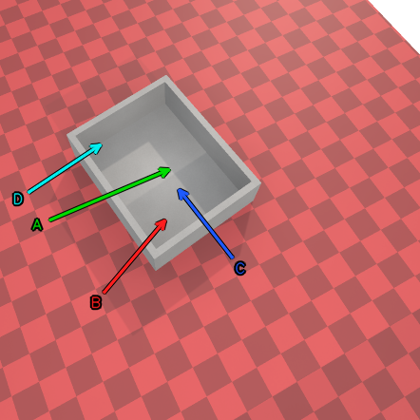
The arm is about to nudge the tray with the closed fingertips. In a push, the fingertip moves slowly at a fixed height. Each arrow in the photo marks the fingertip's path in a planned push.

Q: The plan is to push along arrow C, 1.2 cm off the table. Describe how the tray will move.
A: It slides along with almost no turn.
